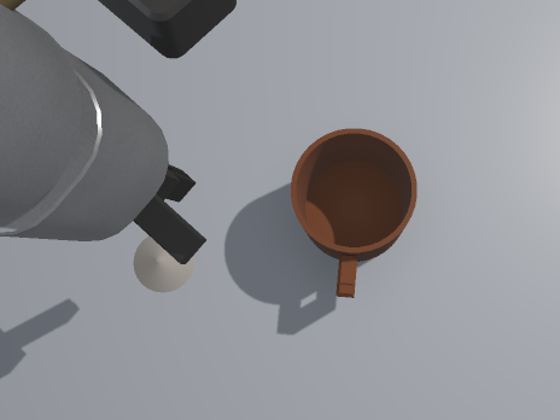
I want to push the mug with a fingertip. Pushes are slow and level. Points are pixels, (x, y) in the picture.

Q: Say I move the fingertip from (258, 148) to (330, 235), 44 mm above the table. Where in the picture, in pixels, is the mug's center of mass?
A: (353, 209)

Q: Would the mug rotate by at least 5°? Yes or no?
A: Yes
